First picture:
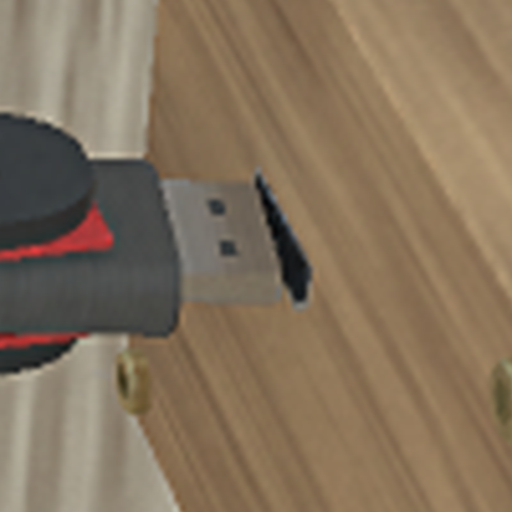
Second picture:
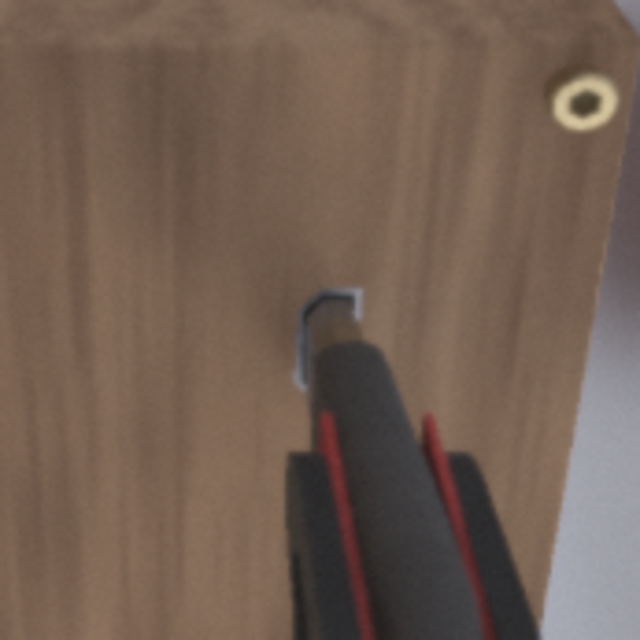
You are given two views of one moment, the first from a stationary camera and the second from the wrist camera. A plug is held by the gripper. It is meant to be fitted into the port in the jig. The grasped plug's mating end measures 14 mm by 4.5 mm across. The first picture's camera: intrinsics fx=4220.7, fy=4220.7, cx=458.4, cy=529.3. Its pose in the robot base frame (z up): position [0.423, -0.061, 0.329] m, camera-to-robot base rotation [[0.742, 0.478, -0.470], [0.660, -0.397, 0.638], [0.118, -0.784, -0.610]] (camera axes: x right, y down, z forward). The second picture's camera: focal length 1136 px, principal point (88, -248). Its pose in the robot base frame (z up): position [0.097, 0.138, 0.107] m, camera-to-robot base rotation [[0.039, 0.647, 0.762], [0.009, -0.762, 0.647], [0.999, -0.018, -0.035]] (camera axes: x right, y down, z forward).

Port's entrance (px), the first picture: (281, 245)
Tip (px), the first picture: (267, 250)
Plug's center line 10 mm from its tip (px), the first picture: (152, 247)
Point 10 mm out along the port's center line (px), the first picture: (168, 257)
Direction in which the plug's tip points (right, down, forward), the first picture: [0.97, 0.01, 0.26]
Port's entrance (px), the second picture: (326, 346)
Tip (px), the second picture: (326, 356)
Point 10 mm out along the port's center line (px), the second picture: (344, 432)
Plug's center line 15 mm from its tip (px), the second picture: (362, 476)
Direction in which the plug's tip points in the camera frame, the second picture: [-0.02, -0.22, 0.97]
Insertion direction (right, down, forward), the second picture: [0.03, -0.36, 0.93]
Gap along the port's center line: 1 mm
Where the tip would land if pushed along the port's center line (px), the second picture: (324, 346)
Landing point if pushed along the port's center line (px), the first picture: (281, 248)

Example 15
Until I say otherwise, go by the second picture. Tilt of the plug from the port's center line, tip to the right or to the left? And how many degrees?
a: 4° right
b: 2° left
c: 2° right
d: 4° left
d

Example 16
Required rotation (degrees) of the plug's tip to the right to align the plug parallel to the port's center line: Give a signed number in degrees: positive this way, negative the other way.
4

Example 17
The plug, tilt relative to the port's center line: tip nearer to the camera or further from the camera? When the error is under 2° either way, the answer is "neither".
Further

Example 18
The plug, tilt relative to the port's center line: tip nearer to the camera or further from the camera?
Further

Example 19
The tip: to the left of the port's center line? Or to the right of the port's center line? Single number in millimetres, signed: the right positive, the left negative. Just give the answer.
0
